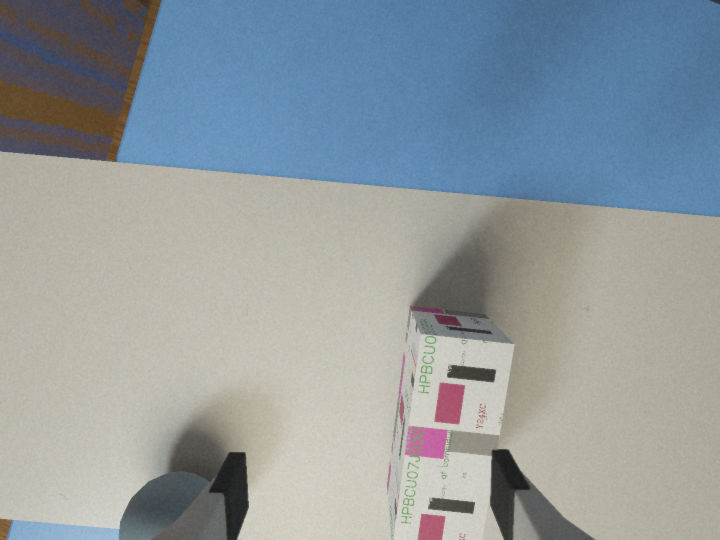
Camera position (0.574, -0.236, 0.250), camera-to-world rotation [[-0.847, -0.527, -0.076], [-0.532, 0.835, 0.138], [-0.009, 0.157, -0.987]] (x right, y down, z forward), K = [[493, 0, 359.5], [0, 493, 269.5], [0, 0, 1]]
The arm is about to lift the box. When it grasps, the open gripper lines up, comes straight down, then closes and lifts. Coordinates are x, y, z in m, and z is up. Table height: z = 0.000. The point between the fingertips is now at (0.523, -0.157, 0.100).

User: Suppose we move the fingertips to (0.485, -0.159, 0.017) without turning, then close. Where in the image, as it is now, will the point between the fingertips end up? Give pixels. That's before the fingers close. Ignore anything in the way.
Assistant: (433, 418)

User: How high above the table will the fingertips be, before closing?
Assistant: 0.017 m

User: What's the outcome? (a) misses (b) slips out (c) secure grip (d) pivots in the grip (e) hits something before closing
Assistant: c

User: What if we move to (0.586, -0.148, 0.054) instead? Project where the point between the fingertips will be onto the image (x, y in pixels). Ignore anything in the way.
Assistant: (228, 356)

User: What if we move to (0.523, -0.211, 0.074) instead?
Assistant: (447, 323)

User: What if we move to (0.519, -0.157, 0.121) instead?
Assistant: (379, 527)

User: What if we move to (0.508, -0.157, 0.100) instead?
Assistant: (406, 501)
